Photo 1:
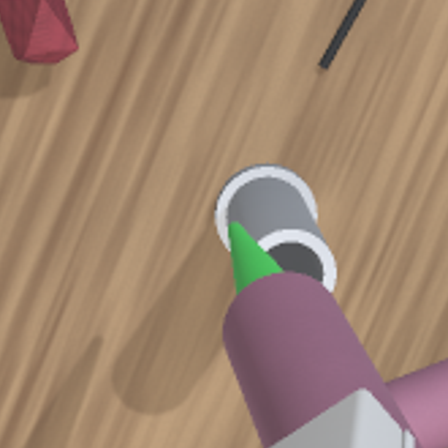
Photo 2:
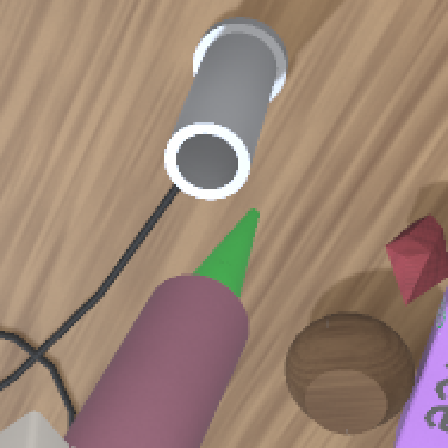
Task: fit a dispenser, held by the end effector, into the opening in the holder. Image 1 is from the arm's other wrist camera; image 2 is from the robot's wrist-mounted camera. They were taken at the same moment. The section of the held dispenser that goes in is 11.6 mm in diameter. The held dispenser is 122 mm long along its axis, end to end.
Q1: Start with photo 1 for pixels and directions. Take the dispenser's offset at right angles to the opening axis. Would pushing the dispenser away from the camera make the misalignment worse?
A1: No
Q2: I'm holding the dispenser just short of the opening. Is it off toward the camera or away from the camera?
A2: It's off toward the camera.
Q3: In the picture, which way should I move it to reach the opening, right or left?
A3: right
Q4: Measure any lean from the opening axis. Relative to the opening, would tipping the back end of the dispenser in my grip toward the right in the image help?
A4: No
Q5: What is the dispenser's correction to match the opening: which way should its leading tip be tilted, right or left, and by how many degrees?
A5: Right, 3 degrees
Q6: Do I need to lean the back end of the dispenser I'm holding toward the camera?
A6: Yes.
